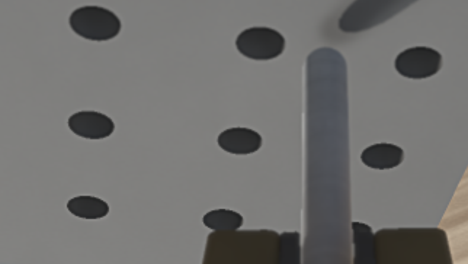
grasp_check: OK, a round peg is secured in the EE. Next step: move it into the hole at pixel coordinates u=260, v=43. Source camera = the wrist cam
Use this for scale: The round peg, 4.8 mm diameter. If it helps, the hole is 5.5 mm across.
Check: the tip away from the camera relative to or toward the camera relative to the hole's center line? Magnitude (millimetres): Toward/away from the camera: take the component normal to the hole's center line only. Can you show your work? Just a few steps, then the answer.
Tip at [325, 52], hole at [260, 43]
Gap along the axis ≈ 1.6 mm
Pushed straight in, it lands at [325, 42]
Its miss has a component of 2.8 px toward the camera
Scale that way ≈ 6.2 px/mm
Offset = 2.8 / 6.2 = 0.5 mm
Final answer: 0.5 mm toward
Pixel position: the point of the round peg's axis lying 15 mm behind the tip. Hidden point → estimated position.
[326, 164]
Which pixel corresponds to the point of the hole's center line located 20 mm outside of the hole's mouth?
[254, 194]
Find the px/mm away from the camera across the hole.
6.2
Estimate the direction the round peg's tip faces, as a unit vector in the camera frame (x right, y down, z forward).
[-0.01, -0.77, 0.64]
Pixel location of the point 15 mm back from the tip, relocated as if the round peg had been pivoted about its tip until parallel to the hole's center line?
[326, 164]
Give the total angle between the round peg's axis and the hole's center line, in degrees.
0
